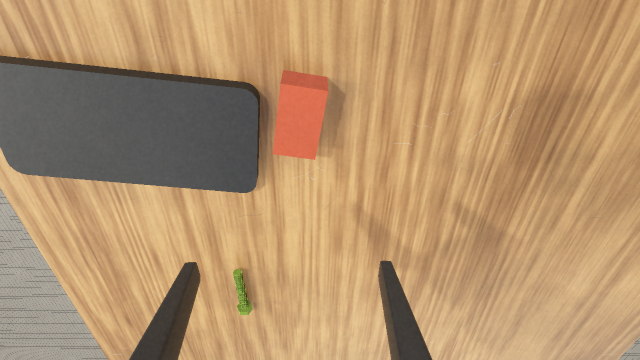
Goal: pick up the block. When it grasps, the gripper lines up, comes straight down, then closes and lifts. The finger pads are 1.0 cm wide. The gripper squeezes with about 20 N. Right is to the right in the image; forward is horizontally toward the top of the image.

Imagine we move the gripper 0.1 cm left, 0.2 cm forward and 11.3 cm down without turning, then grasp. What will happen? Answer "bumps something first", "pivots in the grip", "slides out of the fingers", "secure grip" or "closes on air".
secure grip

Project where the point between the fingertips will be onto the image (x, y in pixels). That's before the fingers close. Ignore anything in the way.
(298, 118)

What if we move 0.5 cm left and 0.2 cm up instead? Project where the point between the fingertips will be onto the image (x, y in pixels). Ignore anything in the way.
(273, 273)

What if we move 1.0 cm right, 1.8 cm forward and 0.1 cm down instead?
(315, 230)
